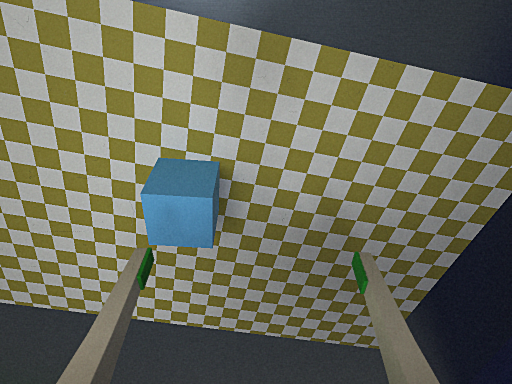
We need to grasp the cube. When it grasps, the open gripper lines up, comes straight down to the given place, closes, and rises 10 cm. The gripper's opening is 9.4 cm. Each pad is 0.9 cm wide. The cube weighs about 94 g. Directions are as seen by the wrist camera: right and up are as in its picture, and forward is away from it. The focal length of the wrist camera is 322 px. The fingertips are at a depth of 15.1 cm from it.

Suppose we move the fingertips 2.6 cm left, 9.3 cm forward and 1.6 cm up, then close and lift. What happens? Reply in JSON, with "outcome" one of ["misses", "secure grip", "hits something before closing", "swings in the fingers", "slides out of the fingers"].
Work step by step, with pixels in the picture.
Open fingertips: (158, 208) and (281, 211)
Their height above the table: 2.7 cm
Way in: a finger hits the cube at (150, 230).
Answer: {"outcome": "hits something before closing"}
